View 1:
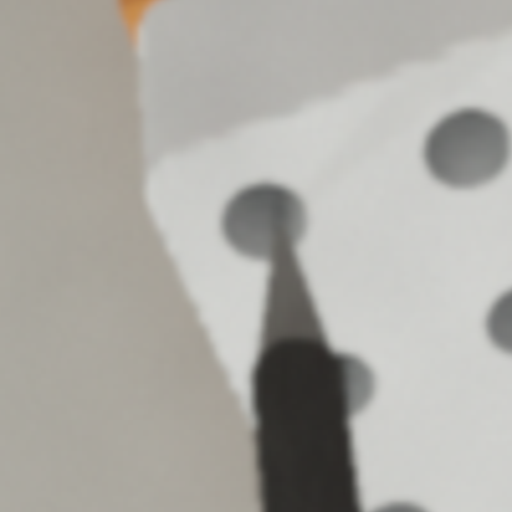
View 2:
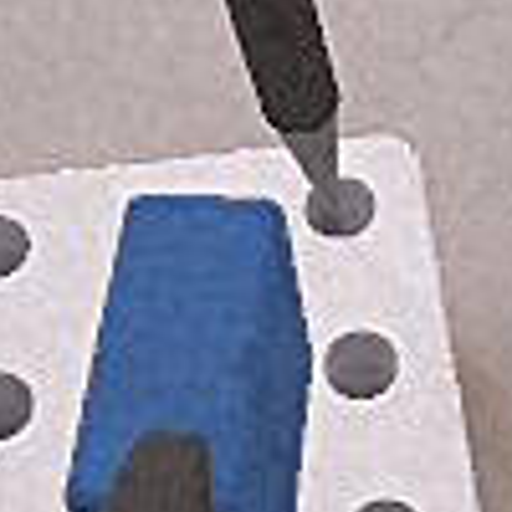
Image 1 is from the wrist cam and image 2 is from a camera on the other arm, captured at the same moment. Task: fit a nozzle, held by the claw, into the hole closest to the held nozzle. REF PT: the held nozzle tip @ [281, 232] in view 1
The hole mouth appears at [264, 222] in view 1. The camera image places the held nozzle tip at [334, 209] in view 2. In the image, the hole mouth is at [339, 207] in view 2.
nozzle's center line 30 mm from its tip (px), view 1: [302, 429]
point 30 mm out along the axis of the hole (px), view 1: [287, 391]
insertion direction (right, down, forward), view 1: [-0.08, -0.64, 0.76]
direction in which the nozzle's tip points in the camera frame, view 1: [-0.07, -0.71, 0.70]
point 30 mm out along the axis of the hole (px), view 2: [319, 64]
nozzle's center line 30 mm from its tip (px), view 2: [287, 59]
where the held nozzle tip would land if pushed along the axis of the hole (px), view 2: [335, 217]
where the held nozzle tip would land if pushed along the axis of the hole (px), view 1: [279, 223]
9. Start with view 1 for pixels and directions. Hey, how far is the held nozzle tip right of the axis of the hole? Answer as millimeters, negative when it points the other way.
1.5
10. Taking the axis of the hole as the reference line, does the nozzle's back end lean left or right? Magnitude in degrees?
left, 1°
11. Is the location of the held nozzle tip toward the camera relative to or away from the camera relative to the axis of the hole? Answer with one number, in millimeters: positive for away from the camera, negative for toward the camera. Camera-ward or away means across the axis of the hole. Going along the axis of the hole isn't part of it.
0.3
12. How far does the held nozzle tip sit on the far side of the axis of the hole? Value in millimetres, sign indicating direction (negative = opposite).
0.3
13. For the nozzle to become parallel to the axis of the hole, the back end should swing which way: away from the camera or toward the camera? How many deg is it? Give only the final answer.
toward, 5°
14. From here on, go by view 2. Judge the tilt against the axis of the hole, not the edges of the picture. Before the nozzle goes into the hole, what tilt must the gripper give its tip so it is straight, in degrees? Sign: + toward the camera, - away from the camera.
-2°
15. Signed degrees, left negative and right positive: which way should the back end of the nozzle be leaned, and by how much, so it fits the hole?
+5°
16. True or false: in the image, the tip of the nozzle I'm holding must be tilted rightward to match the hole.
False
